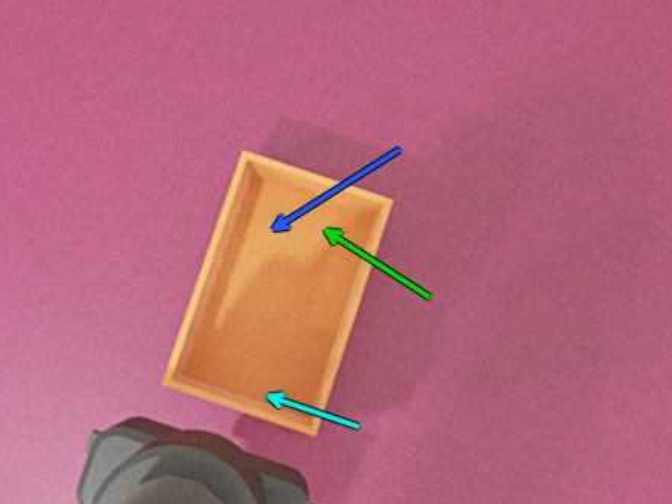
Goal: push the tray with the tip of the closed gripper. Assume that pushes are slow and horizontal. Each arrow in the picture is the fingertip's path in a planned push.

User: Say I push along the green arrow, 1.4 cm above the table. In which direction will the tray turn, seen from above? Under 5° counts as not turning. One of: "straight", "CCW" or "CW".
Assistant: CCW
